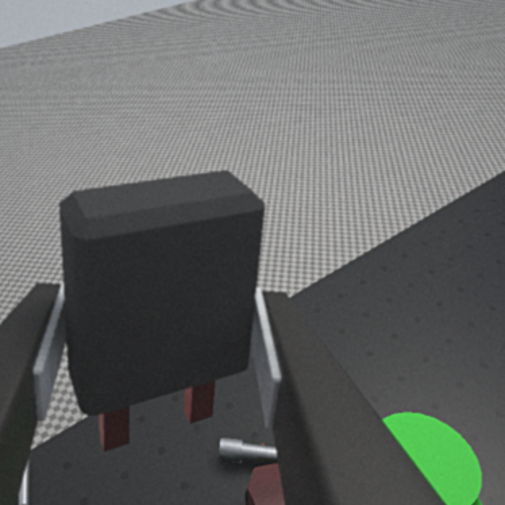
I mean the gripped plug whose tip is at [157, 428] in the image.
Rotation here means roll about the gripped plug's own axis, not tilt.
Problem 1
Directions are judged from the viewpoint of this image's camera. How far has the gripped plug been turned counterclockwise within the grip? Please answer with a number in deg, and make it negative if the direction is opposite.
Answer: 22.2
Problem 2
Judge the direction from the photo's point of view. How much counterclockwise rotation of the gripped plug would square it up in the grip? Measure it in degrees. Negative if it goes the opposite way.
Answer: -22.2
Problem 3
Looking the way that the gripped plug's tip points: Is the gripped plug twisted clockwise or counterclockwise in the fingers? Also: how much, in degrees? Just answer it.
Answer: Counterclockwise, 22.2°
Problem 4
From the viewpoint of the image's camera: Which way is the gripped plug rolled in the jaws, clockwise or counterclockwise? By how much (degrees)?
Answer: Counterclockwise, 22.2°
